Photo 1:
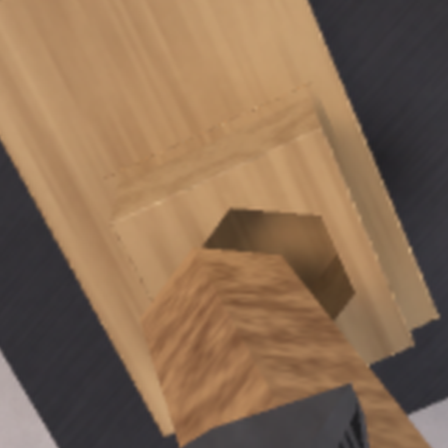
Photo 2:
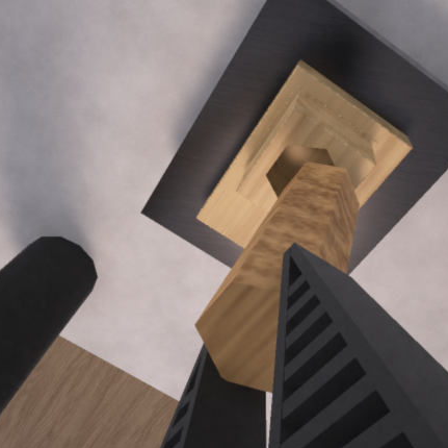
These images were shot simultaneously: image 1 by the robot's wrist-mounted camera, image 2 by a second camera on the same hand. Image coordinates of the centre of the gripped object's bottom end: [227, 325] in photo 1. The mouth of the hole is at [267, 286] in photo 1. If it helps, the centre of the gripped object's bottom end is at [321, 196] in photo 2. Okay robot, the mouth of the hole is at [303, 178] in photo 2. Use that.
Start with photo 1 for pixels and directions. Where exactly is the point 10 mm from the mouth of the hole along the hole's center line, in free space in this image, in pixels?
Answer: [270, 305]
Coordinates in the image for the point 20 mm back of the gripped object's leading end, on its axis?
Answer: [246, 362]
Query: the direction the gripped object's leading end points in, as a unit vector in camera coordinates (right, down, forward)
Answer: [-0.20, -0.36, 0.91]
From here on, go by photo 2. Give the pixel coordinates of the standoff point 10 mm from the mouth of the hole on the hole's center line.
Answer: [302, 188]
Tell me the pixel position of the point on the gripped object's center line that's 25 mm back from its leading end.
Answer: [311, 219]
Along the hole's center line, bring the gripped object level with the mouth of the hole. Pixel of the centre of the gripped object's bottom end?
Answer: [321, 188]
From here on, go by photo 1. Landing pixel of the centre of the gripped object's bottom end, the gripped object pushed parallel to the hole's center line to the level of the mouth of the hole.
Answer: [226, 309]
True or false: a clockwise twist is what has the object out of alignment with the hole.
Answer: True
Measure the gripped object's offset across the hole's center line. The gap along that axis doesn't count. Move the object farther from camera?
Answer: No
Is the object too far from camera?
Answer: Yes
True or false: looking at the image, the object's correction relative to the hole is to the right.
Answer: True
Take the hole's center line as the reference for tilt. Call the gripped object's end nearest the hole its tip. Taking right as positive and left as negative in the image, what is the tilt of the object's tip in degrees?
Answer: -8°
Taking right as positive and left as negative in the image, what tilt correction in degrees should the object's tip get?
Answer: 8°
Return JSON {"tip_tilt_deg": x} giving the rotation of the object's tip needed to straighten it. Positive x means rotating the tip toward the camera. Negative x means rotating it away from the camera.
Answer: {"tip_tilt_deg": 2}
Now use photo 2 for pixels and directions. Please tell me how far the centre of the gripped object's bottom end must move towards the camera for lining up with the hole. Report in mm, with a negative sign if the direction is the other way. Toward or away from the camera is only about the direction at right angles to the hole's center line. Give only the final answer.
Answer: 3.7
